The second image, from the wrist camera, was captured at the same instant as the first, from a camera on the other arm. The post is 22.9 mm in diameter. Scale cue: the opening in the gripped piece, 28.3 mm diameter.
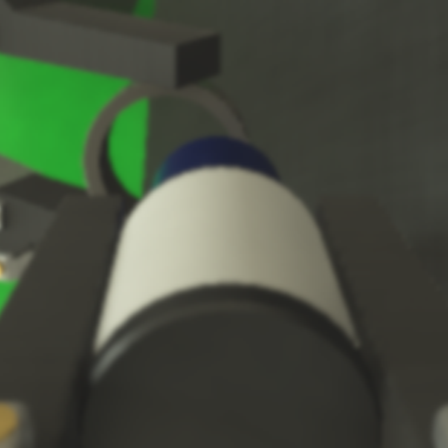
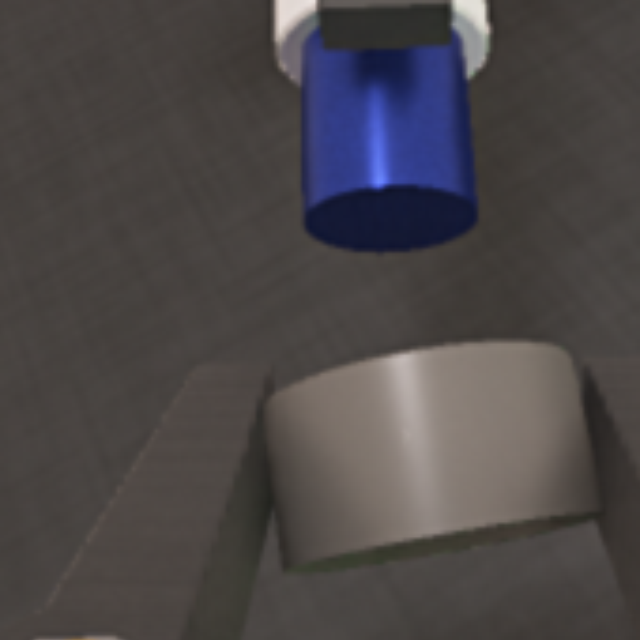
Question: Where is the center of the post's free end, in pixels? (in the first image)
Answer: [217, 198]
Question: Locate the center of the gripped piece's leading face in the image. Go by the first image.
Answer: [166, 163]
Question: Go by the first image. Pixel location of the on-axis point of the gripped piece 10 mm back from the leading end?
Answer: [169, 153]
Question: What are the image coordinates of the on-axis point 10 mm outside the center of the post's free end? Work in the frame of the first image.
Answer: [216, 178]
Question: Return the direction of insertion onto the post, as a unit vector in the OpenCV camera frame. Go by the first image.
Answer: [-0.01, 0.28, -0.96]
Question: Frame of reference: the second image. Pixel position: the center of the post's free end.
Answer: [390, 221]
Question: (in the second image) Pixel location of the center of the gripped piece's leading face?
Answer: [417, 387]
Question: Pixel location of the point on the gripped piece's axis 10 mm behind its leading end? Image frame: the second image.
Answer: [433, 476]
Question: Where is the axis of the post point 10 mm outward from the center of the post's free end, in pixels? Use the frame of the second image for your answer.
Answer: [394, 294]
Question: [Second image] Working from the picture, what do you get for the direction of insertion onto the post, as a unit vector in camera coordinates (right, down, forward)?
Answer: [-0.05, -0.94, 0.34]
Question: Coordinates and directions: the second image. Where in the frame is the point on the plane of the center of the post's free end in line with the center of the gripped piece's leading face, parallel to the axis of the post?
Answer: [406, 189]
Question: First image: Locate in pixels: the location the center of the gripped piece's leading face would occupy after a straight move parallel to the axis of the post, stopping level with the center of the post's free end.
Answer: [160, 209]
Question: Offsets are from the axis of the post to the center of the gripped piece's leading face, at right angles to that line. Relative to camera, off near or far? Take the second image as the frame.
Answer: Near
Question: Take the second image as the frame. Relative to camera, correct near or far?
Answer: Far
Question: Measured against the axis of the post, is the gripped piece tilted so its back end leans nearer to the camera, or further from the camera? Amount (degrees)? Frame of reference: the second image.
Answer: further, 1 degree
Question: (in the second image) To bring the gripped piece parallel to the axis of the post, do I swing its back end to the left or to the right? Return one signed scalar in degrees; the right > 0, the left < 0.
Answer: -7
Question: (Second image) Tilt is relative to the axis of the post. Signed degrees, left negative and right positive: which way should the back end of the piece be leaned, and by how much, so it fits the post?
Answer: -7°
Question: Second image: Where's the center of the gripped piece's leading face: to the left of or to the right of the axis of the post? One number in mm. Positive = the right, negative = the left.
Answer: 2
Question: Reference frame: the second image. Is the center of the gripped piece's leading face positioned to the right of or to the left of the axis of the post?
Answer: right
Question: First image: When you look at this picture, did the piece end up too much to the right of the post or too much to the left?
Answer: left
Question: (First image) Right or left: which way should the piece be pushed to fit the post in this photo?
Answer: It should be pushed to the right.
